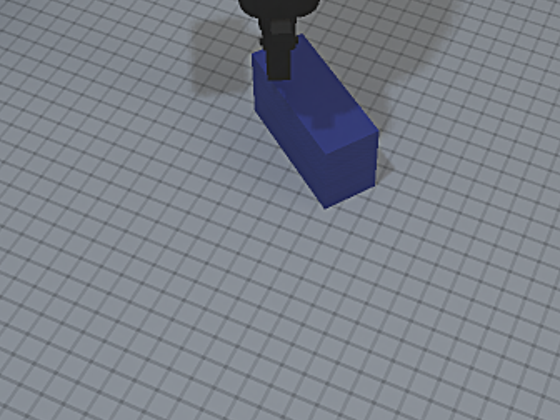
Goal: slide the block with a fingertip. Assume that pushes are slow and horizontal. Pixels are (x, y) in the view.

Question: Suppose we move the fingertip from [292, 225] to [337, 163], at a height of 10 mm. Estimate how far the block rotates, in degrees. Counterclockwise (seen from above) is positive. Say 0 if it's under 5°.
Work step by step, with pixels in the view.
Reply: In the view, it goes mostly up.
The center of mass is at [313, 120]. Projected to the push's height, it's at [313, 136].
The push's line passes right of the center of mass.
Pushing up, right of the center of mass, turns it counterclockwise.
Answer: 40
